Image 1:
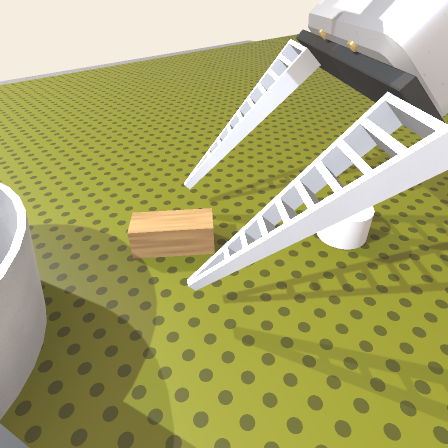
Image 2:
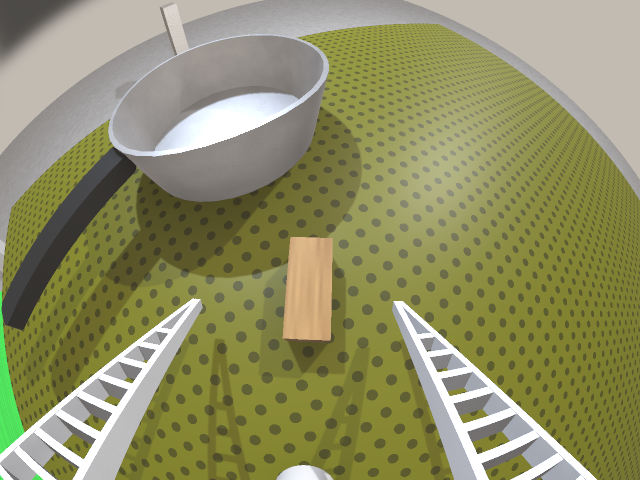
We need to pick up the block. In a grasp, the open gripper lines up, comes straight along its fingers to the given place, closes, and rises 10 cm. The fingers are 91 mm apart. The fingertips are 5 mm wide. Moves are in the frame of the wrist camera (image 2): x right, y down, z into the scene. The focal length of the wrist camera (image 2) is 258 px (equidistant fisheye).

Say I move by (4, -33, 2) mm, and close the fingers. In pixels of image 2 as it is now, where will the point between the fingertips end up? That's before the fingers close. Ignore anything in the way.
(303, 233)

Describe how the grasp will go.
The fingers miss it, and close on air.
